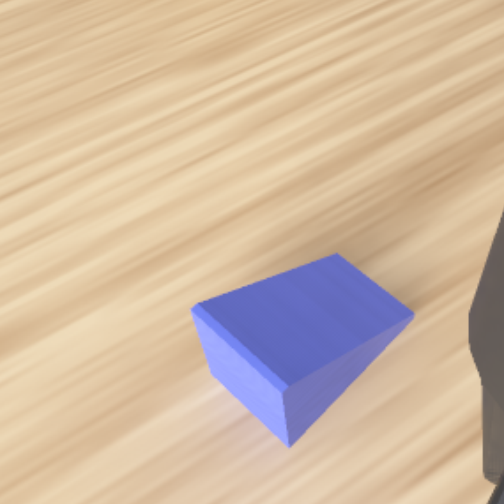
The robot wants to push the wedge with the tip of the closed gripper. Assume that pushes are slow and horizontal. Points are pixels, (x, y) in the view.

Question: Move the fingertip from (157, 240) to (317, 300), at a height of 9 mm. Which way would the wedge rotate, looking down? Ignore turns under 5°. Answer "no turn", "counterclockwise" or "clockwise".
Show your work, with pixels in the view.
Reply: In the view, it goes mostly right.
The center of mass is at (295, 342). Projected to the push's height, it's at (296, 347).
The push's line passes above the center of mass.
Pushing right, above the center of mass, turns it clockwise.
Answer: clockwise
